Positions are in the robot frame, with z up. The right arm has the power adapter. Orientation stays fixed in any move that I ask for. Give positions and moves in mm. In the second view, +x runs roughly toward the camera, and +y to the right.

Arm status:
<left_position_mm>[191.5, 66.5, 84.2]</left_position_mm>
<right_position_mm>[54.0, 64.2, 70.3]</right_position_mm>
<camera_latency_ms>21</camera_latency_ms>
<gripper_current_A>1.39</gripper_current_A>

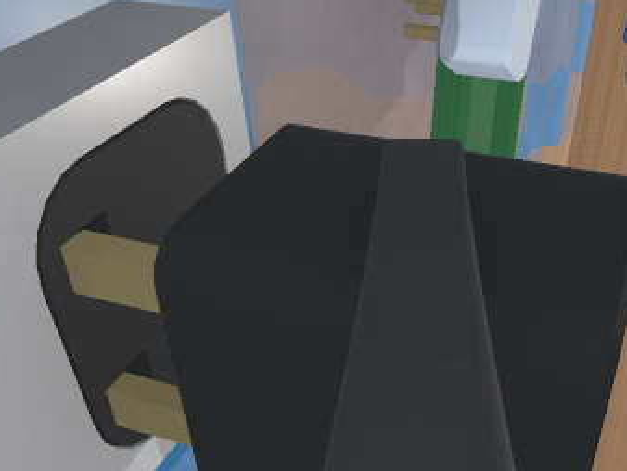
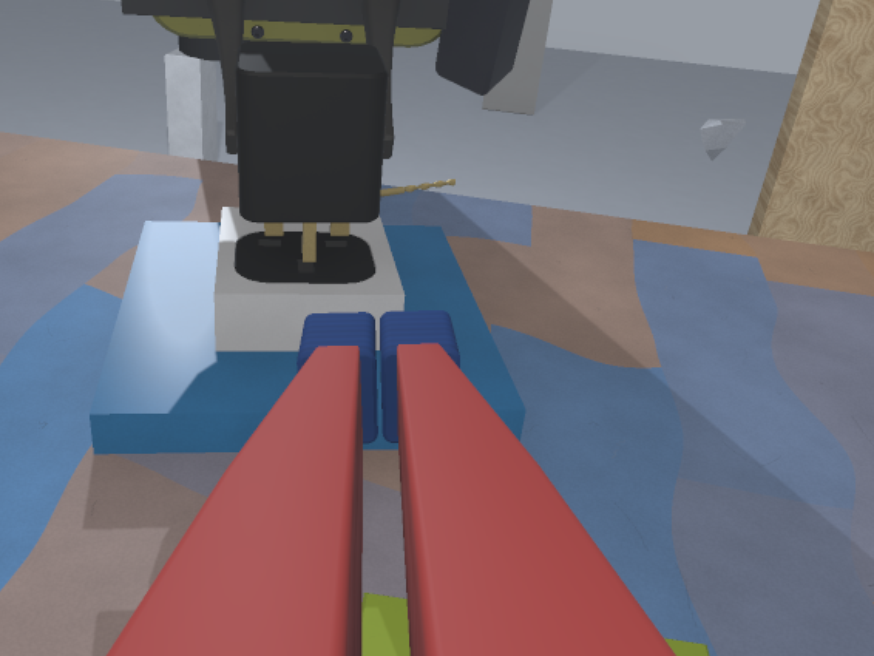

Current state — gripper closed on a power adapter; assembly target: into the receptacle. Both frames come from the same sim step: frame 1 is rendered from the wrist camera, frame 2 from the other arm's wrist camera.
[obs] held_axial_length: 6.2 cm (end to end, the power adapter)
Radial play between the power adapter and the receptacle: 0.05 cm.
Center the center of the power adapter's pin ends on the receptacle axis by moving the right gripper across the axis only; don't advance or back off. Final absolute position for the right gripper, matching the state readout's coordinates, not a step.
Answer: [59.5, 62.9, 70.3]
